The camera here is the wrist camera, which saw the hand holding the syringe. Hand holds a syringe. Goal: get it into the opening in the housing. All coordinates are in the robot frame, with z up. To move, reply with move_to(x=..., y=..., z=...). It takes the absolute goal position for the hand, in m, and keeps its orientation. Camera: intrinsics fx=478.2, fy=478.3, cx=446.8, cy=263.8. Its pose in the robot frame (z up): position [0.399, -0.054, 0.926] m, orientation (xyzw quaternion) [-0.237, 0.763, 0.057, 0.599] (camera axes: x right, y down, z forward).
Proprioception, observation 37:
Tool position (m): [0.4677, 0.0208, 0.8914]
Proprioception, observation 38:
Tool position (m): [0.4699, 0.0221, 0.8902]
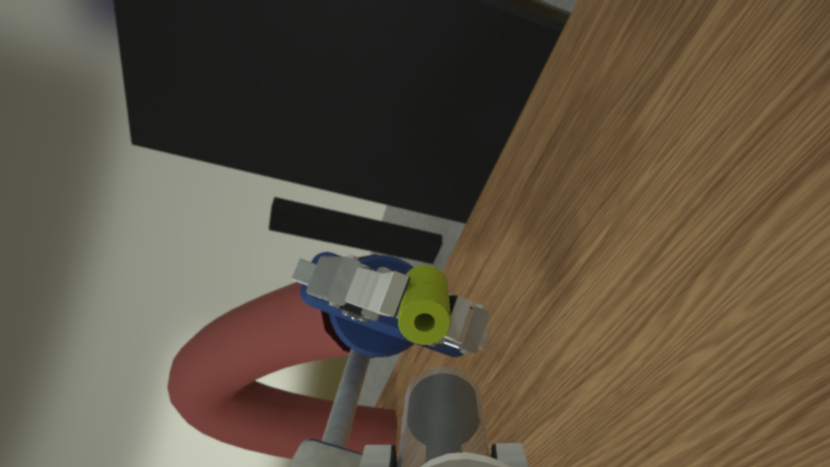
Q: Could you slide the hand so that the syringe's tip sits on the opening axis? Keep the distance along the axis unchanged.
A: move_to(x=0.4706, y=0.0240, z=0.8954)
